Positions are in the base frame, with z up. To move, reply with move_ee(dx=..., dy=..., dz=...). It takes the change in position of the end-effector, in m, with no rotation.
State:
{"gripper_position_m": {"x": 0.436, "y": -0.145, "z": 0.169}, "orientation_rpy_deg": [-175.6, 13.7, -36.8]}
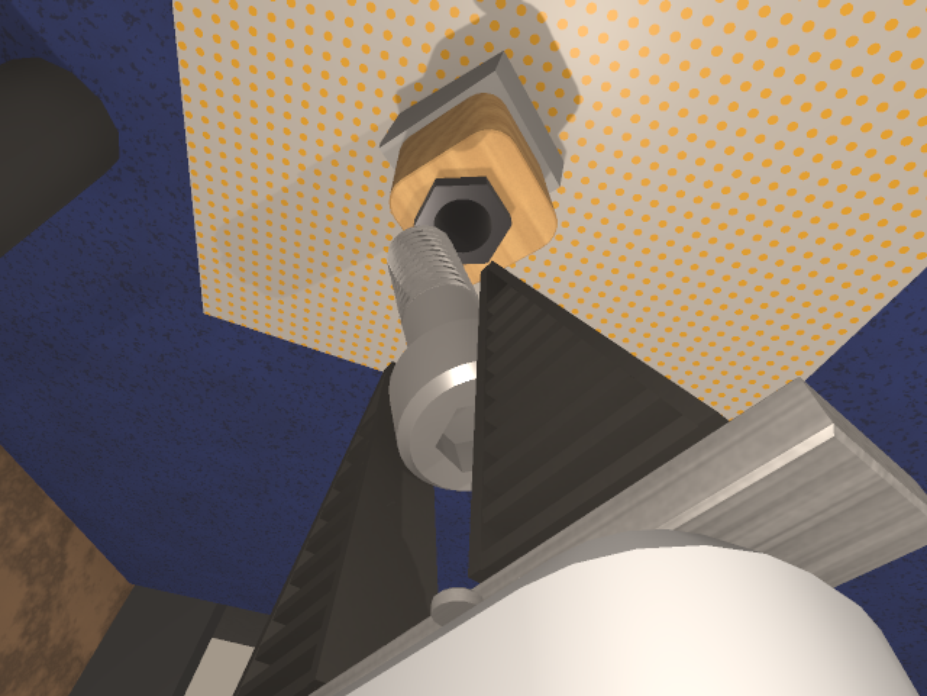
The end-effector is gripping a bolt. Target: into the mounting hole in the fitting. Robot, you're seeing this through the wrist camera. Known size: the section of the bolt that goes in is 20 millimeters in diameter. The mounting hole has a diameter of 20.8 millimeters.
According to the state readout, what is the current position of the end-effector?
{"x": 0.436, "y": -0.145, "z": 0.169}

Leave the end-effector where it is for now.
move_ee(dx=0.000, dy=0.000, dz=0.000)
